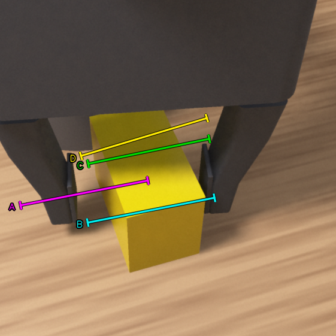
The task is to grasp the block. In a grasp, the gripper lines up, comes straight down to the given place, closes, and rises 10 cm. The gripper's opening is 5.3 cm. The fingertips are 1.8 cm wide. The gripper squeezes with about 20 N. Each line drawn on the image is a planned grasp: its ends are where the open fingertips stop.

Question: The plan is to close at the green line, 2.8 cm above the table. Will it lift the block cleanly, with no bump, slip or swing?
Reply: Yes
